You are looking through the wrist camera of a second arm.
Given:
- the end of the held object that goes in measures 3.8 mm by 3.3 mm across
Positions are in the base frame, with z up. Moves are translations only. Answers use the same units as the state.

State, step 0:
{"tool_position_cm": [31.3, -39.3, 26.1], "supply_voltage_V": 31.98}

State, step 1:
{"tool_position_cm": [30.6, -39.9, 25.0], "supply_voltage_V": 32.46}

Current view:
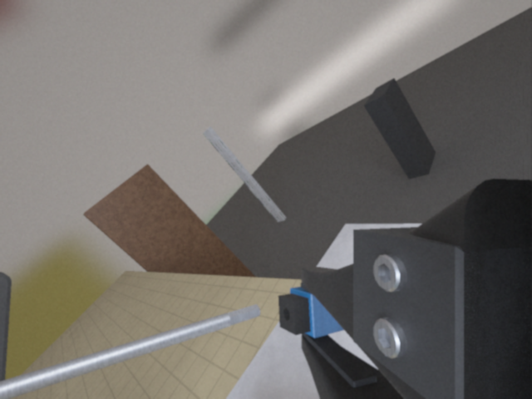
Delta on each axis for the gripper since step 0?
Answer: [-0.7, -0.6, -1.1]

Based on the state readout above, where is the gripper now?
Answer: [30.6, -39.9, 25.0]
